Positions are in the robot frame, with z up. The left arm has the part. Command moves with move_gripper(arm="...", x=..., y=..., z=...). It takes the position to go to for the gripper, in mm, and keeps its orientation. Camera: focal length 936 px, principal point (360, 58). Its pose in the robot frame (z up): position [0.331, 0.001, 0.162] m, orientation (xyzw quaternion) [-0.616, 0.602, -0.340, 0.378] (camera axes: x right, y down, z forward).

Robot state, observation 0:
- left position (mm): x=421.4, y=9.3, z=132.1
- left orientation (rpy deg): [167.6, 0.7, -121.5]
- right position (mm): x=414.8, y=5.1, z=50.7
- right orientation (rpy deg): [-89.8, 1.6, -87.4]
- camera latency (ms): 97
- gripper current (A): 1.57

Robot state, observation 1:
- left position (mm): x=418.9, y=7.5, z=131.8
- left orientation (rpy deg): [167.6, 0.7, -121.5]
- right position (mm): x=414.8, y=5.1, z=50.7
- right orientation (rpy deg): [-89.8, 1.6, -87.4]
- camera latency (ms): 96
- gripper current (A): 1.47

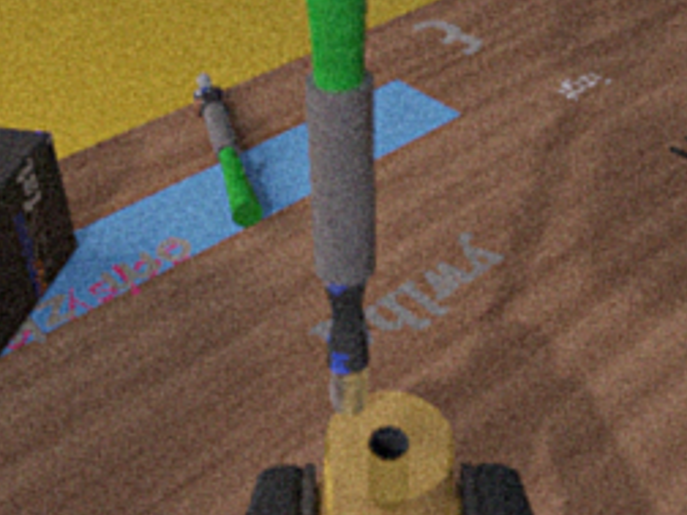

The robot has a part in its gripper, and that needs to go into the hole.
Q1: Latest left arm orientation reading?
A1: [167.6, 0.7, -121.5]

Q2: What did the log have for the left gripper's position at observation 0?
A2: x=421.4, y=9.3, z=132.1

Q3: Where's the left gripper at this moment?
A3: x=418.9, y=7.5, z=131.8

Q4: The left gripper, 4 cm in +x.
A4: move_gripper(arm="left", x=458.9, y=7.5, z=131.8)
